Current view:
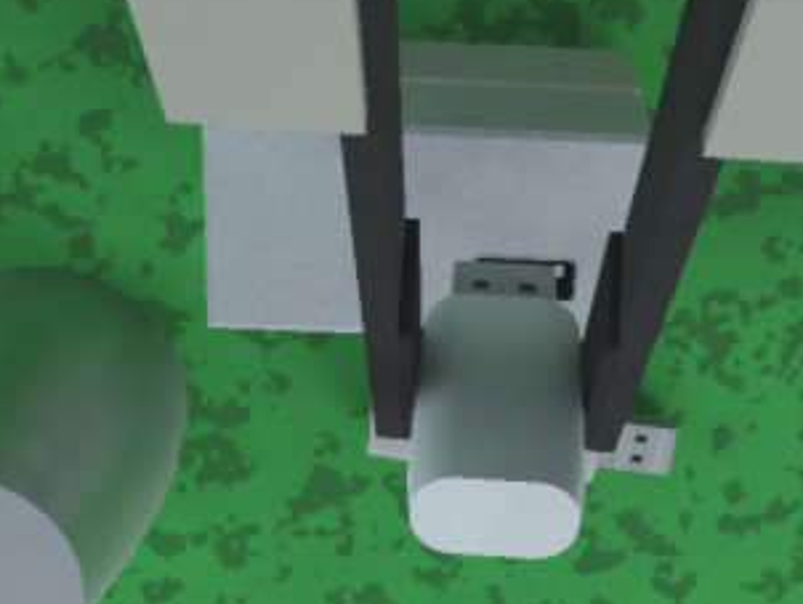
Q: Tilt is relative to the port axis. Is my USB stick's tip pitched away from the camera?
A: No.

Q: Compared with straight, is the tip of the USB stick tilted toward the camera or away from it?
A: The tip is tilted 9° toward the camera.

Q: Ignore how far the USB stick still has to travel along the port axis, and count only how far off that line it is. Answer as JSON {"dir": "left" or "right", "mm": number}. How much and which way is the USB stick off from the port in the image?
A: {"dir": "left", "mm": 2.5}

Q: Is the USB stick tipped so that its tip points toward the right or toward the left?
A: Its tip points toward the right.

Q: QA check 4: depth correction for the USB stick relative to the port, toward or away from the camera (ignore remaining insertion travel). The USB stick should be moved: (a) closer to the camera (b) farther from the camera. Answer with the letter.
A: b
